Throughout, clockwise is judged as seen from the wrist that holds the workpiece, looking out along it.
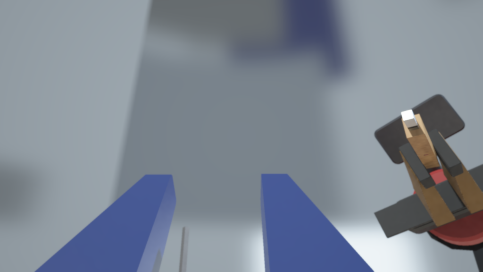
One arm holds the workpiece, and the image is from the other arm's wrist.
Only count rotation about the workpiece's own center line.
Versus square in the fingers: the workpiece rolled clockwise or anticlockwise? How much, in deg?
anticlockwise, 16°

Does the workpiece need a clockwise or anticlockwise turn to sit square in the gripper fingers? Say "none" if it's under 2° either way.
clockwise

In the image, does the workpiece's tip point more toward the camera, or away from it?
toward
